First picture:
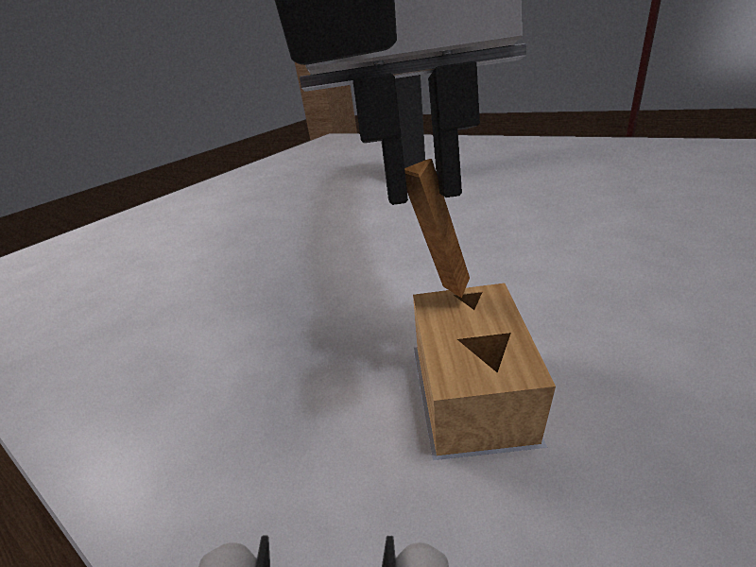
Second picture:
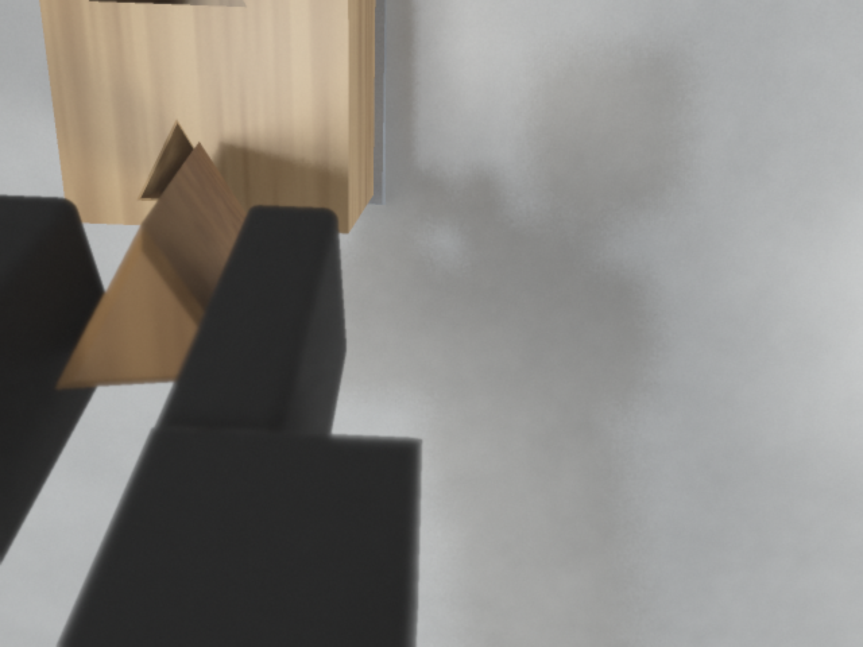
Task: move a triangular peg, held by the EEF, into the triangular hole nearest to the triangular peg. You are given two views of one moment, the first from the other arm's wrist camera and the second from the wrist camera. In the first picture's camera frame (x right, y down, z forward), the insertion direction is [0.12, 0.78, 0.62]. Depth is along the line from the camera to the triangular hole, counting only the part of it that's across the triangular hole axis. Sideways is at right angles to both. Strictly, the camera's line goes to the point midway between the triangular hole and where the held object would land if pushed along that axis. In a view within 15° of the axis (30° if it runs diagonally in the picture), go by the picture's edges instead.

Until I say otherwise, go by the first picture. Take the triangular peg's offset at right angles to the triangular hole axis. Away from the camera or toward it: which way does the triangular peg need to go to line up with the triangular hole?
toward
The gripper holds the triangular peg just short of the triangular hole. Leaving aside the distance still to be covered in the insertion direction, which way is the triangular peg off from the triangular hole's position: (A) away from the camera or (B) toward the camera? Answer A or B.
A
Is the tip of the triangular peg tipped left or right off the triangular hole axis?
Right
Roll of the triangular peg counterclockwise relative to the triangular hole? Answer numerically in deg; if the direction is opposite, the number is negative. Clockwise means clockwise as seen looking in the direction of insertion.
0
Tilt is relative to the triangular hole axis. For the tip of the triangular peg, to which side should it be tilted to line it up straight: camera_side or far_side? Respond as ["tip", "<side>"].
["tip", "camera_side"]
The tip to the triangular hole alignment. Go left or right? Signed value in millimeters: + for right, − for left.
8.0
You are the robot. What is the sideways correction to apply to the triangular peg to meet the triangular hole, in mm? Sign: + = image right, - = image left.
+8.0 mm
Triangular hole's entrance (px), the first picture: [470, 298]
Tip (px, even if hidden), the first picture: [458, 288]
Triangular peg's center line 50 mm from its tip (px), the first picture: [438, 230]
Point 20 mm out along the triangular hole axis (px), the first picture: [471, 275]
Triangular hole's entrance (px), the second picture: [180, 174]
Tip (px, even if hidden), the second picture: [203, 193]
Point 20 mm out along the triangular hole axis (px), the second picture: [146, 187]
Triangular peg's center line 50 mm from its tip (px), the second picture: [184, 242]
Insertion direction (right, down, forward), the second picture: [0.02, -0.32, 0.95]
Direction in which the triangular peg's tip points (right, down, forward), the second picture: [-0.23, -0.32, 0.92]
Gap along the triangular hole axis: 8.3 mm
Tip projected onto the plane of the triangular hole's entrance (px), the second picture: [214, 187]
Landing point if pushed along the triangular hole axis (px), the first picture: [458, 297]
